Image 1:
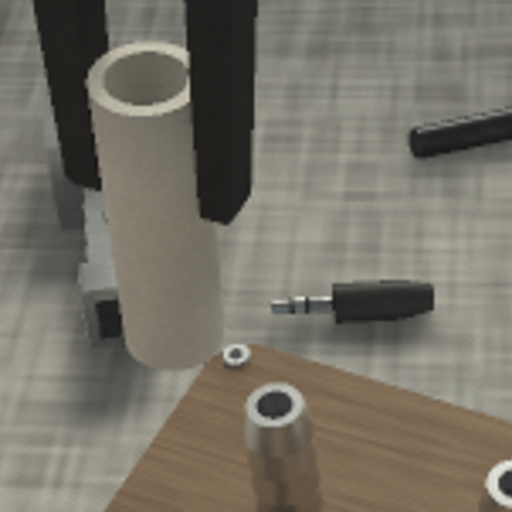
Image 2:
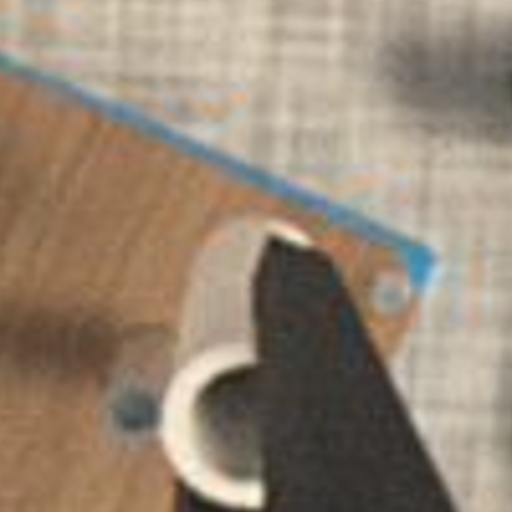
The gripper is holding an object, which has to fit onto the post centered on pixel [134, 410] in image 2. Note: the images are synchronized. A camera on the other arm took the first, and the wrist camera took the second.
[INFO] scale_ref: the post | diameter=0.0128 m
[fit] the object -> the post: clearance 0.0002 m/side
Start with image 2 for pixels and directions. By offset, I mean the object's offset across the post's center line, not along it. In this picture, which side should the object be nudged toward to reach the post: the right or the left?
It should be nudged toward the left.
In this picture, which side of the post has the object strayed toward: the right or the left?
It has strayed toward the right.
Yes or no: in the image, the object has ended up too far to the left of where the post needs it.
No
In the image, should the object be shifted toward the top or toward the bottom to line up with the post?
Toward the bottom
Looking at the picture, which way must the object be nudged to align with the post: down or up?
Down
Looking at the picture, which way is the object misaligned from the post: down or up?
Up
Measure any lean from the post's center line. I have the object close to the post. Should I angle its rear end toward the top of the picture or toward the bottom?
Top
